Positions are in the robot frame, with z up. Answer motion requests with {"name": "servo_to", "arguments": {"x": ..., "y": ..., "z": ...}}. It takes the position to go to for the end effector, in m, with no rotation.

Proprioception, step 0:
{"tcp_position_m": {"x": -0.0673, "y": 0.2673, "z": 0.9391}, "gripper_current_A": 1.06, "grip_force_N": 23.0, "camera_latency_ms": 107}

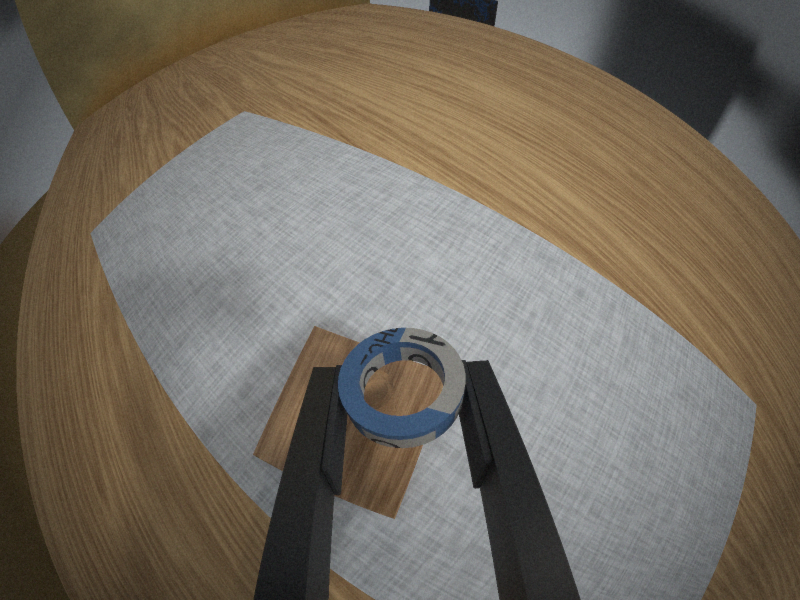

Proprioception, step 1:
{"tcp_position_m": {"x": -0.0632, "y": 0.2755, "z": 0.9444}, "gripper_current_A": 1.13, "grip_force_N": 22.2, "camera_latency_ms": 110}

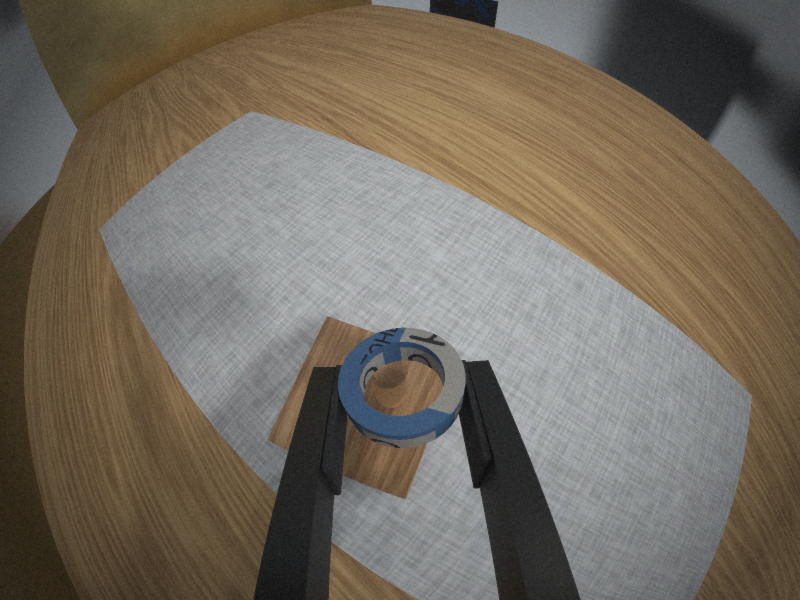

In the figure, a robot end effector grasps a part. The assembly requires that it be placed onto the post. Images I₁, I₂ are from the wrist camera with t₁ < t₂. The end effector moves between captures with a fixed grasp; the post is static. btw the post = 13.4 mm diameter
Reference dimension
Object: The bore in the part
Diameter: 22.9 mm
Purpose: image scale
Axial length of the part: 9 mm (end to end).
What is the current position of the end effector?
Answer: {"x": -0.0632, "y": 0.2755, "z": 0.9444}

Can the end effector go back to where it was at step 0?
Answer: {"name": "servo_to", "arguments": {"x": -0.0673, "y": 0.2673, "z": 0.9391}}

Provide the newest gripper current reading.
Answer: 1.13 A

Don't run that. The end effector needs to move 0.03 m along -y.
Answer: {"name": "servo_to", "arguments": {"x": -0.0632, "y": 0.2455, "z": 0.9444}}
